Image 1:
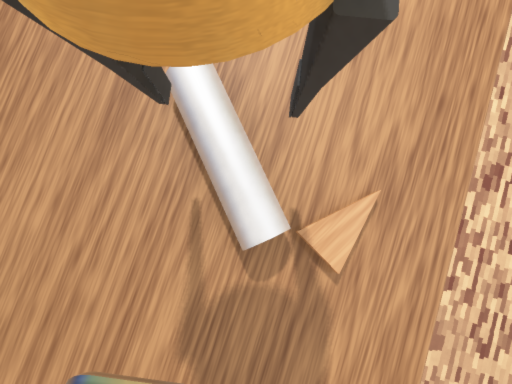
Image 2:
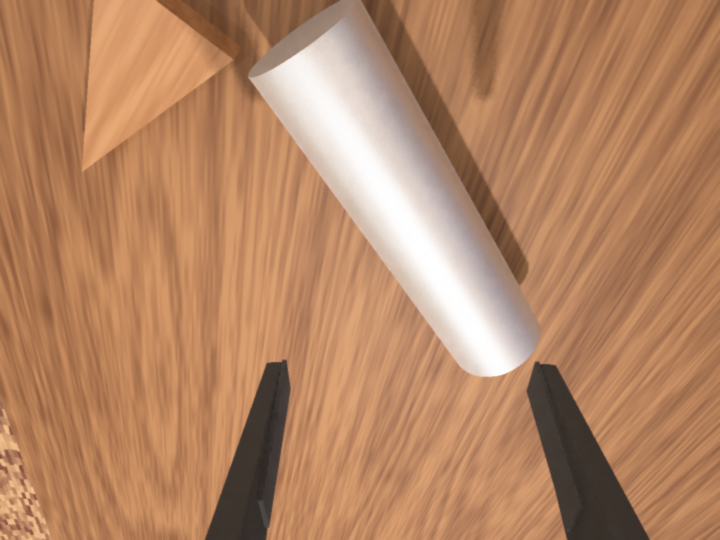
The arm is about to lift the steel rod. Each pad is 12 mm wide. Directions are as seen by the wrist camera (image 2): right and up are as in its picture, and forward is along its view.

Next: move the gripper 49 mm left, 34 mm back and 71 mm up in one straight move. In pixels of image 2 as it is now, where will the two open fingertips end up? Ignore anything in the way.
[23, 58] and [338, 56]

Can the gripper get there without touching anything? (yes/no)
yes
